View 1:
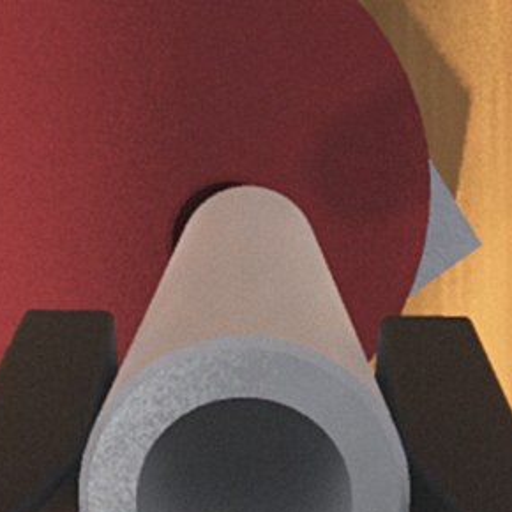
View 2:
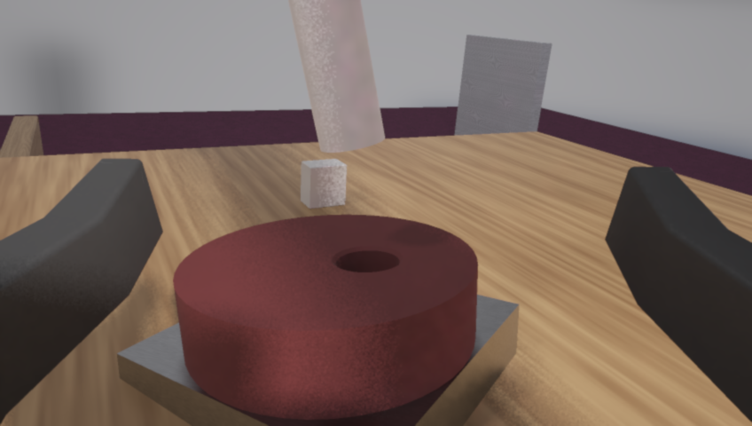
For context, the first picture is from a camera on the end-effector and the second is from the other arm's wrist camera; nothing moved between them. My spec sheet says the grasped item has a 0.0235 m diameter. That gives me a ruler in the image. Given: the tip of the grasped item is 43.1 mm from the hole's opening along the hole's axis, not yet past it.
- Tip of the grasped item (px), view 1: (248,255)
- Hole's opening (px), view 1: (229,240)
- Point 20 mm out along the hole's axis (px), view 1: (244,256)
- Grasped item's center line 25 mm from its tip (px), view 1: (247,277)
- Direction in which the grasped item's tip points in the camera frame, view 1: [0.02, -0.27, 0.96]
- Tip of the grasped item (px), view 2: (352,143)
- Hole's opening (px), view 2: (367,258)
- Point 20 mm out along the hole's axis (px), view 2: (366,207)
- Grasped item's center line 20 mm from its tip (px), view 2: (341,87)
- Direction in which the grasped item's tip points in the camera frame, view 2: [0.18, 0.93, 0.32]
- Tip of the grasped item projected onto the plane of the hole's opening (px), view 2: (356,256)
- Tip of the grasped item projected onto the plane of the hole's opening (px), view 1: (216,221)
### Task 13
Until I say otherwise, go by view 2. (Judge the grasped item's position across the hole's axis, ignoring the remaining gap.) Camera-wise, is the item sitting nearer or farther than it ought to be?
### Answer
farther
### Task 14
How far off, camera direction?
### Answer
3 mm too far from the camera.
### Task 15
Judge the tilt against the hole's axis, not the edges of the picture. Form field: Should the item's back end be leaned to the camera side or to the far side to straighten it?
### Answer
The back end should be leaned 2° to the far side.
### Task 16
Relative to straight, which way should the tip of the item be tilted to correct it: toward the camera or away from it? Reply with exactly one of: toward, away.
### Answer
toward
